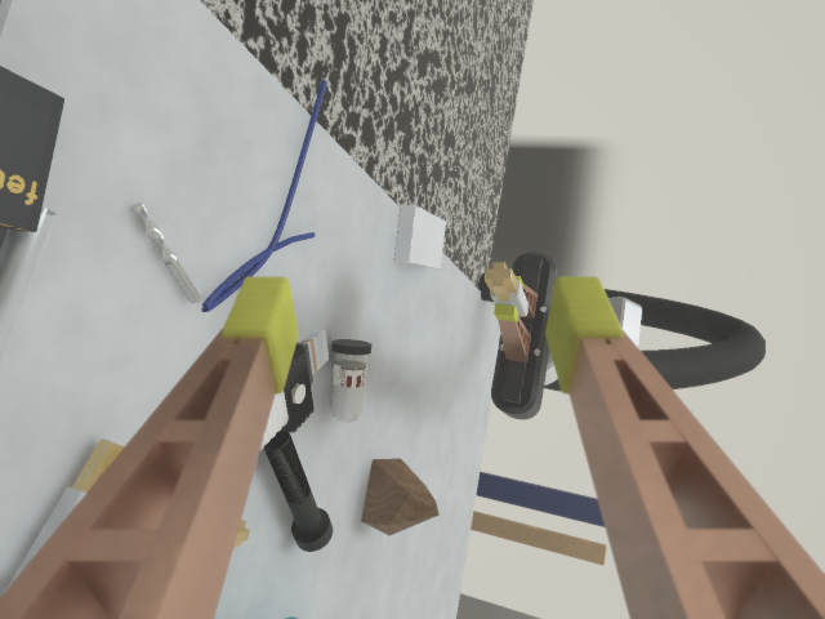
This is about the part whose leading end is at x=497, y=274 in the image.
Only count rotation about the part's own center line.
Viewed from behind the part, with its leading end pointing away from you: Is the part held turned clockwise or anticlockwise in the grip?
Clockwise
